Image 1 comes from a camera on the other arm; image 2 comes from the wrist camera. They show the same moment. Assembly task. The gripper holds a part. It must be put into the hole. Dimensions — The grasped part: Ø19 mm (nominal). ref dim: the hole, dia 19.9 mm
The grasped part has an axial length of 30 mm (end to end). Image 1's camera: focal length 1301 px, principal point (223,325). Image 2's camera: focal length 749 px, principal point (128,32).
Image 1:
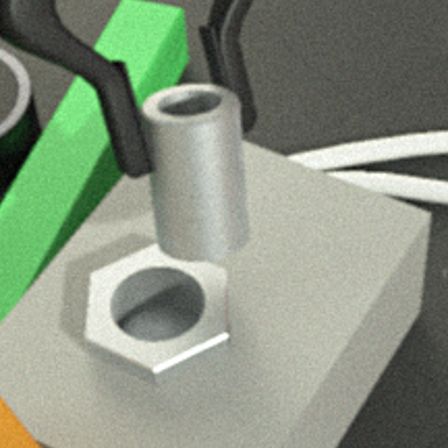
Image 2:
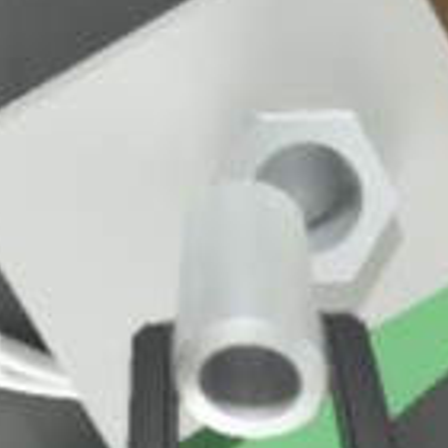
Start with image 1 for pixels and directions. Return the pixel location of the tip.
(203,238)

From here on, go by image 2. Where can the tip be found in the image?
(244,230)

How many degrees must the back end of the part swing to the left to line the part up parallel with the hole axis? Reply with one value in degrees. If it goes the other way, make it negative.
-8.2

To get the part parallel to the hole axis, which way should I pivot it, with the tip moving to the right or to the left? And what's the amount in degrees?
Left, 8.2°

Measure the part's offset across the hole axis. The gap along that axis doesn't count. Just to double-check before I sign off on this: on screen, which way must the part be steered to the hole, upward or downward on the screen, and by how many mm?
Upward, 2 mm

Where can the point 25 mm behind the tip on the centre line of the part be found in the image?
(248,352)

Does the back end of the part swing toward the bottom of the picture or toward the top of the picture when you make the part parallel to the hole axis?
Up

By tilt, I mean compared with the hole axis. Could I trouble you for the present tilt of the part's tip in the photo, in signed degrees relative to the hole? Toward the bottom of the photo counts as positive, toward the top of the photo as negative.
-19.0°

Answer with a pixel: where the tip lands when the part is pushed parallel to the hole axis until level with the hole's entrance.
(232,210)

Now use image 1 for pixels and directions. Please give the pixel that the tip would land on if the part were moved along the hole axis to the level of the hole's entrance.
(207,271)

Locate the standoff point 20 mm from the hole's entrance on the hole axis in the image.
(147,241)

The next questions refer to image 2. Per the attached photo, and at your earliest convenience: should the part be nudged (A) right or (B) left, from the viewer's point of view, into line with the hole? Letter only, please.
A

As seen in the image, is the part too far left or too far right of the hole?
Too far left

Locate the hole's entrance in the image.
(306,199)

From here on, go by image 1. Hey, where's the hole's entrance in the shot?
(157,303)

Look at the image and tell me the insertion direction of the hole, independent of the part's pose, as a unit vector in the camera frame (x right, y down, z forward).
[0.05, 0.59, 0.81]

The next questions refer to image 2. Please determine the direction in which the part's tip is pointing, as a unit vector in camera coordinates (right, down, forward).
[0.12, -0.38, 0.92]

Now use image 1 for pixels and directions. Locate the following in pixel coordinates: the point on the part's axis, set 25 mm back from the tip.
(191,126)

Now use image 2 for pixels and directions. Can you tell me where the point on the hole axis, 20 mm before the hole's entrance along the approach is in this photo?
(342,237)

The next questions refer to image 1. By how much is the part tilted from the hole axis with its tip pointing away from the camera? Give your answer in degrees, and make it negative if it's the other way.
-20.8

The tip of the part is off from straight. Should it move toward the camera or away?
away
